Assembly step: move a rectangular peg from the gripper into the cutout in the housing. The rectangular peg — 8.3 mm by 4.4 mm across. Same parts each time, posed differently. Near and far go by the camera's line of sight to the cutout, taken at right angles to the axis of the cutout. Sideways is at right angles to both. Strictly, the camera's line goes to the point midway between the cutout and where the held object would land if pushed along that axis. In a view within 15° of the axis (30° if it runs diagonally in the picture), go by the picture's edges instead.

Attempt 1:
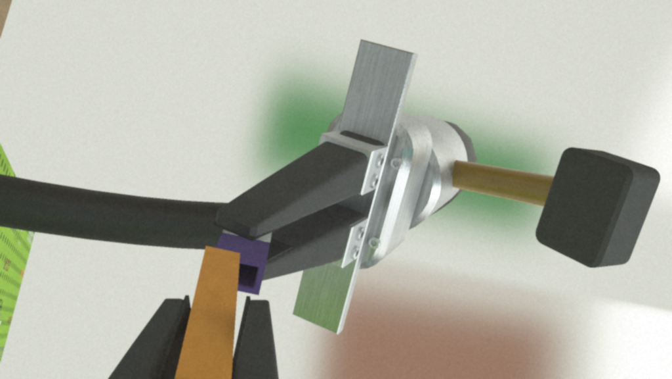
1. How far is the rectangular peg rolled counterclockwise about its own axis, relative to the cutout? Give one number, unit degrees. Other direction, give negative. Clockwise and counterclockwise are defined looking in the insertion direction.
-2
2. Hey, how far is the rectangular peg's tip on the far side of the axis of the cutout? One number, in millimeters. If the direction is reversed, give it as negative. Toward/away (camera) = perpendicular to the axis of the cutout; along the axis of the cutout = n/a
-3.4
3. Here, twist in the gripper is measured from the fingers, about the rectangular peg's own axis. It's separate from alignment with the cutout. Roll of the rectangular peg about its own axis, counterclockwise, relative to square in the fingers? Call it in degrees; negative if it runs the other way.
-15
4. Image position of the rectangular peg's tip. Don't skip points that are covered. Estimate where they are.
(221, 257)
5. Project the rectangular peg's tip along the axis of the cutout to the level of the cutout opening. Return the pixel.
(221, 255)

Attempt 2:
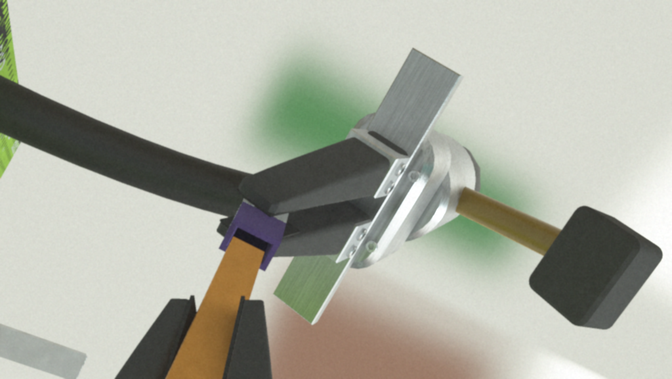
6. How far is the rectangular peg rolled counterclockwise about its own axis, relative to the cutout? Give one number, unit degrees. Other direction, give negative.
0
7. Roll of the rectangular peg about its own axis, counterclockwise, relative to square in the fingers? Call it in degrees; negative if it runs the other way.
-28
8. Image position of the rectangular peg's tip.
(245, 250)
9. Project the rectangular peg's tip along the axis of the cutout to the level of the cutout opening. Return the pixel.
(247, 245)

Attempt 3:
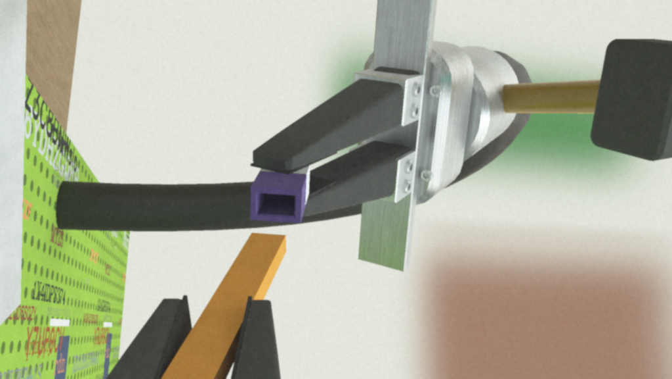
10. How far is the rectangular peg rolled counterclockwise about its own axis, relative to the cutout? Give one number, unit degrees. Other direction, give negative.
3
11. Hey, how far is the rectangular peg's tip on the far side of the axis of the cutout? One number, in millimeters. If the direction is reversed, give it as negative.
5.1
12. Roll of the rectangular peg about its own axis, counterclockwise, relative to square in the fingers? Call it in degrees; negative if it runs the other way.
0
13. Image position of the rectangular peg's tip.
(269, 241)
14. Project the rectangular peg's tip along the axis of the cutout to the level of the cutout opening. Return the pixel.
(275, 224)

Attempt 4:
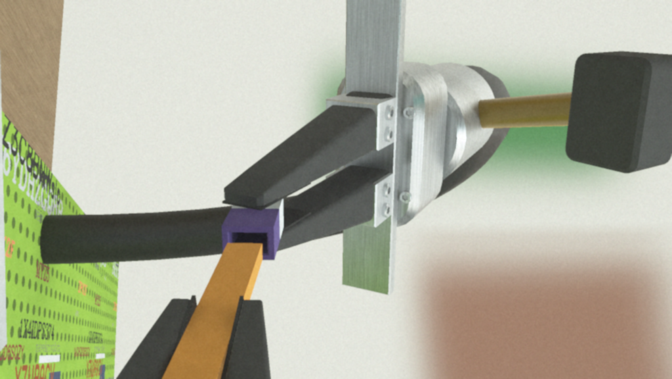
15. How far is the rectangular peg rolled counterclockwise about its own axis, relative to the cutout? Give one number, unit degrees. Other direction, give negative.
0
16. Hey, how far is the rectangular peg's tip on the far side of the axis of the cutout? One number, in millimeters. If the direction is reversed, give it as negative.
0.0
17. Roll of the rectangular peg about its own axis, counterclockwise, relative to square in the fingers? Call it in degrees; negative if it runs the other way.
0
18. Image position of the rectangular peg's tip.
(245, 250)
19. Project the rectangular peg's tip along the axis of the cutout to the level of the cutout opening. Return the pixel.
(248, 243)

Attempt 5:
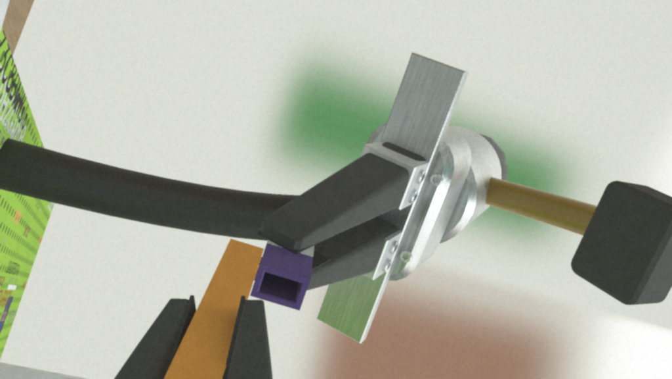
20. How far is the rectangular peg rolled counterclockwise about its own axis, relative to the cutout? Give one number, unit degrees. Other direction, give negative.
0
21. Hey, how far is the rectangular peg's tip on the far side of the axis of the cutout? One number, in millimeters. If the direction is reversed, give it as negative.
-6.9
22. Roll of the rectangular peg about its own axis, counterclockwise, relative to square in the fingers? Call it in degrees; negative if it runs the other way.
-17
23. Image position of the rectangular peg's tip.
(245, 250)
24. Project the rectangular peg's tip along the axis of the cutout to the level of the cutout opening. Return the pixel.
(245, 250)

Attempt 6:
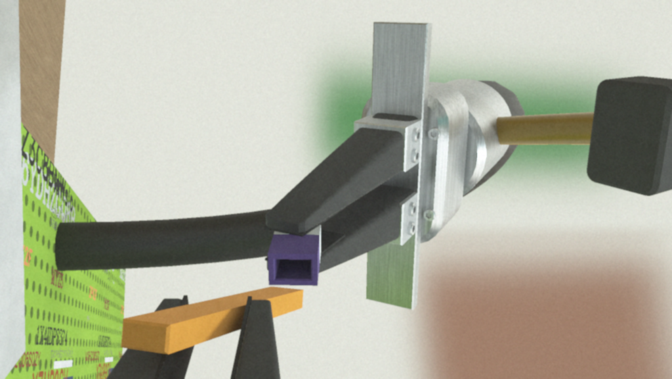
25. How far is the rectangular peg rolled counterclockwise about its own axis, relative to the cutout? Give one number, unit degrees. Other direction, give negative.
0
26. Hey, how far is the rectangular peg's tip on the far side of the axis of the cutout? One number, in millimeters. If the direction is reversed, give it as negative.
1.6
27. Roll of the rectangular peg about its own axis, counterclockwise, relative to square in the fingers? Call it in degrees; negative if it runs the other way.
-3
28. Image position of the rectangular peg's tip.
(287, 296)
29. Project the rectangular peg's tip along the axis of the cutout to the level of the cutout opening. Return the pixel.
(291, 275)

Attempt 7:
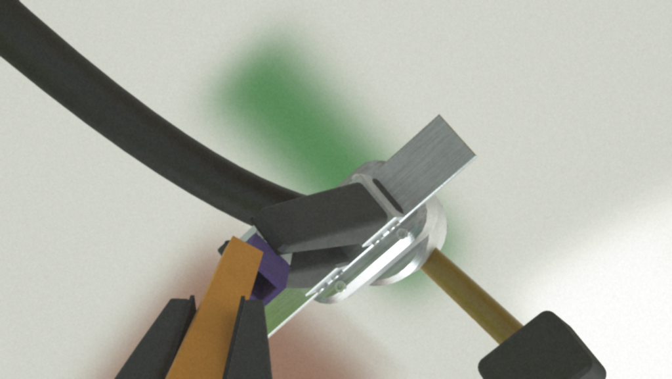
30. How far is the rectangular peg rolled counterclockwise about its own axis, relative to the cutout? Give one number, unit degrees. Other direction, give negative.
15
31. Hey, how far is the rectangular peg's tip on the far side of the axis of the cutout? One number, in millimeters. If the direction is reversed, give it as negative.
-7.3
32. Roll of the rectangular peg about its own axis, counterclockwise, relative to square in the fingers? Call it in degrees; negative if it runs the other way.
-31
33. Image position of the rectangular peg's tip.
(244, 250)
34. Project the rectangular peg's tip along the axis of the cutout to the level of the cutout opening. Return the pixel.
(244, 250)

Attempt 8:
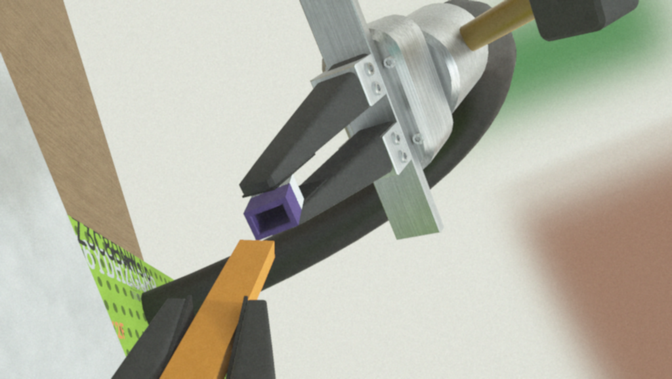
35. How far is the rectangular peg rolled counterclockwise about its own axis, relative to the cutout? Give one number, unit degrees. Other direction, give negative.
-23
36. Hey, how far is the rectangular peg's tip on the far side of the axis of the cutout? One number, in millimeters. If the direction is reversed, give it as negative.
-1.2
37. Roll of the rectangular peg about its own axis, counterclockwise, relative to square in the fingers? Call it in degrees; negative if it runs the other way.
0
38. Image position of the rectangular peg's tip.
(257, 247)
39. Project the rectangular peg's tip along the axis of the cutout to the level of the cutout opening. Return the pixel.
(269, 214)
